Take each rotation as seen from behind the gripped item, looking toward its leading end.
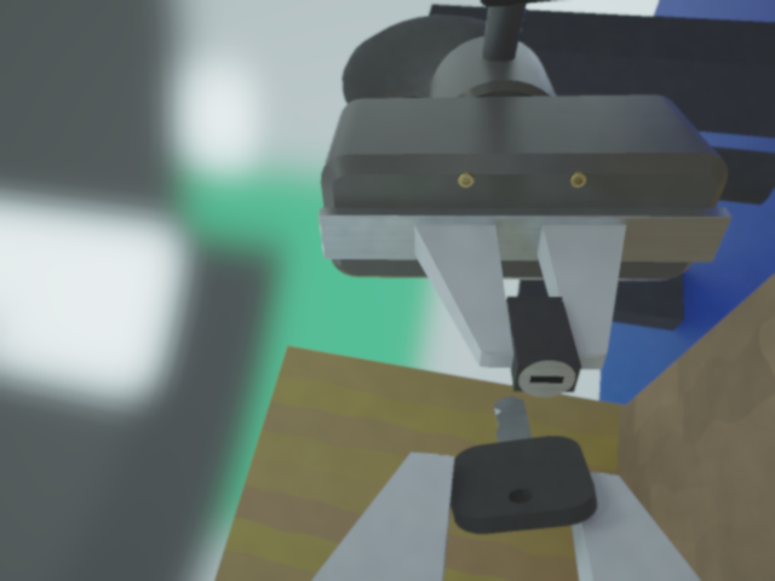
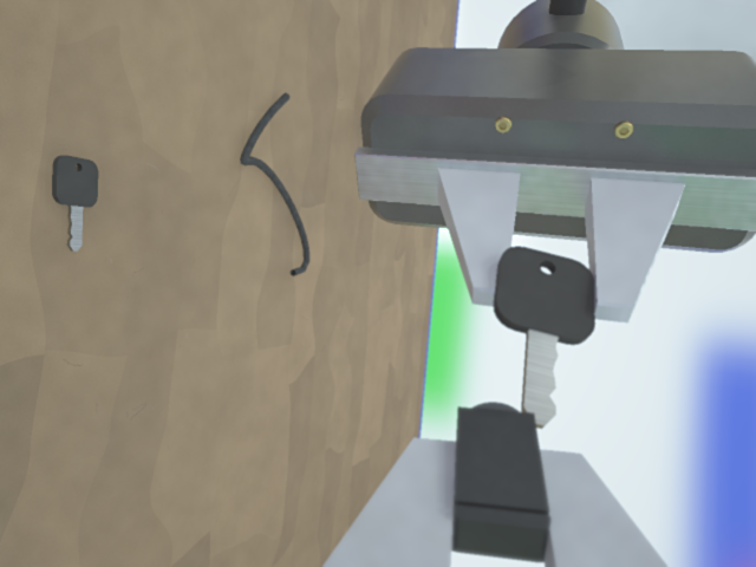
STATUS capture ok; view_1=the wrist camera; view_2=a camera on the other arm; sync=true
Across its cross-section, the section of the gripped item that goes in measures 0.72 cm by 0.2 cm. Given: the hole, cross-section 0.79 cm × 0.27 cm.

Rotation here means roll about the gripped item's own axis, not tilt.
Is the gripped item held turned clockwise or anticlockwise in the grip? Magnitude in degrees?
anticlockwise, 15°

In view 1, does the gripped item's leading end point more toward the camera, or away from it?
away

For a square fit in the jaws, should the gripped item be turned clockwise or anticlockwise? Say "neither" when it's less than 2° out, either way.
clockwise
